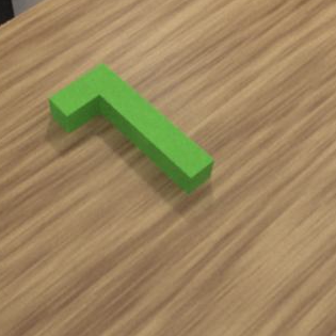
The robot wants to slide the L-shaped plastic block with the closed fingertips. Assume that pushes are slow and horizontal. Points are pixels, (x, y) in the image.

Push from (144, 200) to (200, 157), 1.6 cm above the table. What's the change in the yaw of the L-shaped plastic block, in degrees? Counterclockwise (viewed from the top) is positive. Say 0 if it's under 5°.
16

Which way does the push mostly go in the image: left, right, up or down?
right
